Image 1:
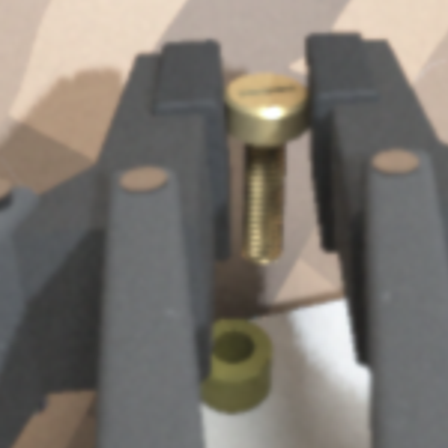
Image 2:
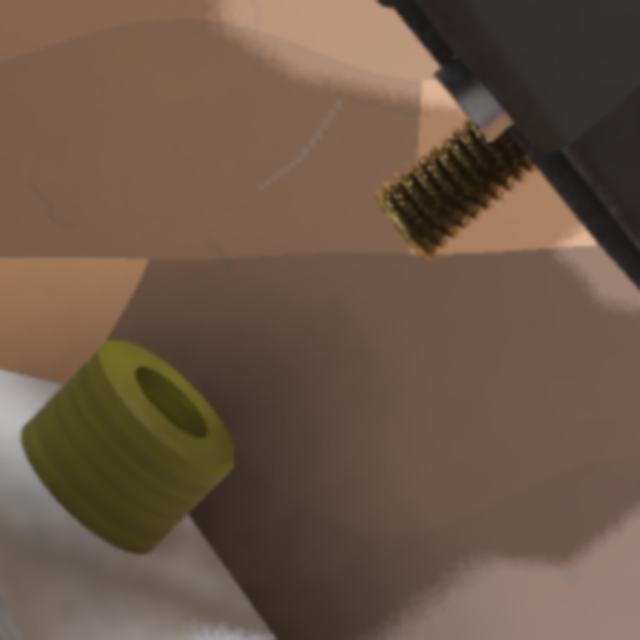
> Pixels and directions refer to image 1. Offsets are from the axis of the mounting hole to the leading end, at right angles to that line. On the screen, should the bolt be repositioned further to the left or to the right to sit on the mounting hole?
It should be repositioned further to the left.
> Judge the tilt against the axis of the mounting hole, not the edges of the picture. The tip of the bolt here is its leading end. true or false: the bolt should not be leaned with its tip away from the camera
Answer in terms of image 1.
false
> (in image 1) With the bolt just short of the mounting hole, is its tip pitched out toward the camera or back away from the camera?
Out toward the camera
